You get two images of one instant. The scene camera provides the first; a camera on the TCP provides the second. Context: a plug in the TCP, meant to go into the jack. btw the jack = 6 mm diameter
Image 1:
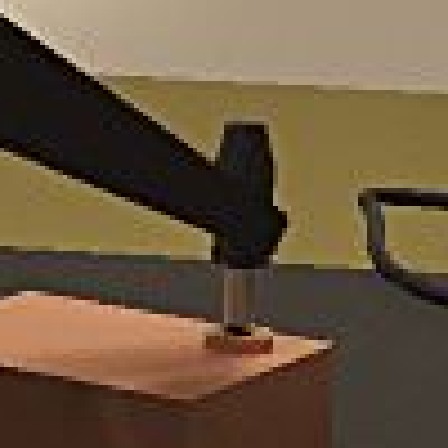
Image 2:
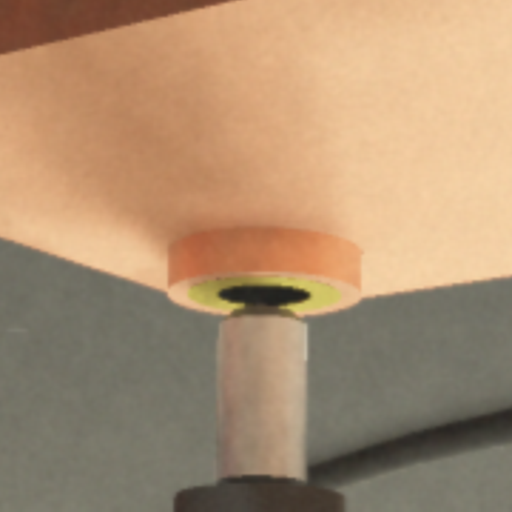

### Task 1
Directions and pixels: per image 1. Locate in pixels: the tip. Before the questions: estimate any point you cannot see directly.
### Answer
[239, 325]
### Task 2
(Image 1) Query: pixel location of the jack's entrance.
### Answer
[238, 331]
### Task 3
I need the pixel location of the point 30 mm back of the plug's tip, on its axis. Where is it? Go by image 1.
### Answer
[245, 150]
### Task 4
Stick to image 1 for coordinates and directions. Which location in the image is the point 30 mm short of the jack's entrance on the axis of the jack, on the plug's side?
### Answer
[244, 157]
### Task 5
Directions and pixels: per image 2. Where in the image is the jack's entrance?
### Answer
[264, 294]
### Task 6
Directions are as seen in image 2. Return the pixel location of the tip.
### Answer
[262, 312]
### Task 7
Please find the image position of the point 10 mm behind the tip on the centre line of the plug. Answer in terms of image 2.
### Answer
[260, 479]
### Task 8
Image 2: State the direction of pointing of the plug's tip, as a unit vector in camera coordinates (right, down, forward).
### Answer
[0.01, -0.89, 0.46]
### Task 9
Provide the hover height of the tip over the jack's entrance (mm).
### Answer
1 mm
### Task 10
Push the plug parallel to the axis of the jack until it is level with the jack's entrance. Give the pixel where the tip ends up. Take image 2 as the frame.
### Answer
[263, 294]
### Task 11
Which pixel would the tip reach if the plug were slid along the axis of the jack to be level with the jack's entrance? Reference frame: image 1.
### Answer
[239, 331]
